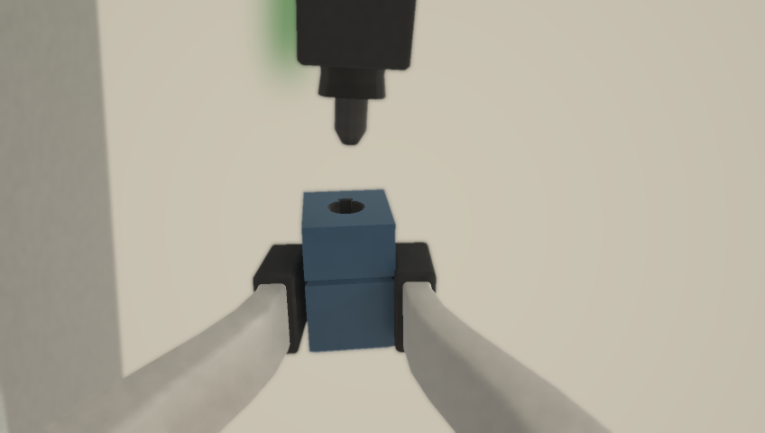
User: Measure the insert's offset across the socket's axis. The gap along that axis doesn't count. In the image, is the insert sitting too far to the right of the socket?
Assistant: Yes
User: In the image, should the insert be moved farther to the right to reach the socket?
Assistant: No
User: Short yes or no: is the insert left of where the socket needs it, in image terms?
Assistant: No
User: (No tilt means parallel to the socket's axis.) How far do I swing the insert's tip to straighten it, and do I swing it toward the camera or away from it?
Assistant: 9.3°, toward the camera
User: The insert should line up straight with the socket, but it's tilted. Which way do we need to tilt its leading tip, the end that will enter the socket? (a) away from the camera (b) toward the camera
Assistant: b
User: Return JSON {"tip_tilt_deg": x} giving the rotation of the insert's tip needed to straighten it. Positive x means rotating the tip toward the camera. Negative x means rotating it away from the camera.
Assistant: {"tip_tilt_deg": 9.3}
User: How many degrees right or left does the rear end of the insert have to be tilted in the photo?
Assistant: 3.2° left.
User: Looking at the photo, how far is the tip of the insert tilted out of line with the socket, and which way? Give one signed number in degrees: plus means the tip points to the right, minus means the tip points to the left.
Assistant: -3.2°
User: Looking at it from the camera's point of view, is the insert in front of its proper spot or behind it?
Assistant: front
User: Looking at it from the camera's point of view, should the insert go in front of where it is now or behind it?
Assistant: behind
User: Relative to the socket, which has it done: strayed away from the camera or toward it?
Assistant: toward
